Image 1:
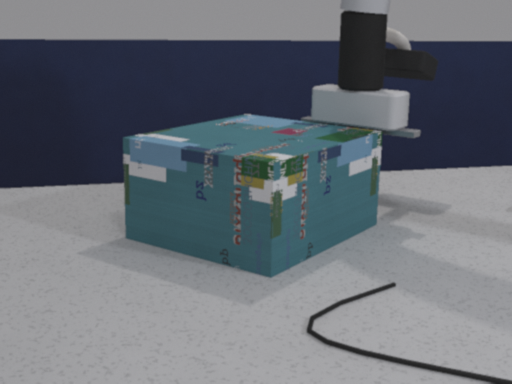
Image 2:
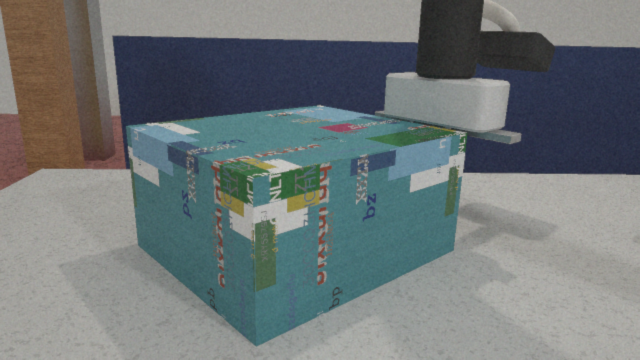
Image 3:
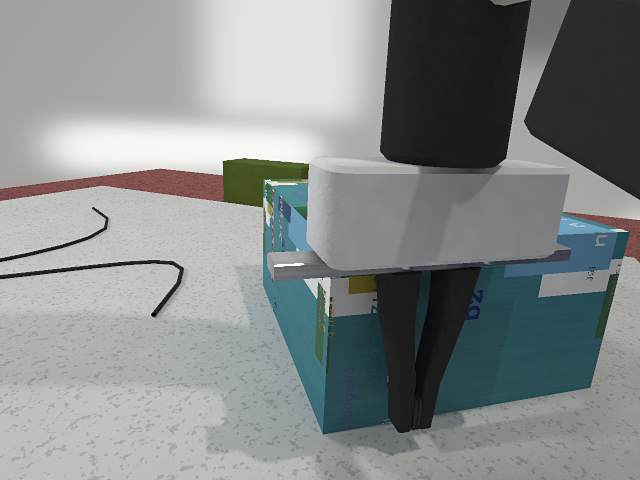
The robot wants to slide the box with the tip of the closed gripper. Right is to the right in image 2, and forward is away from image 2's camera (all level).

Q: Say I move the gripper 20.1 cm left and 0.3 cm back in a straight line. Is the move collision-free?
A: No.
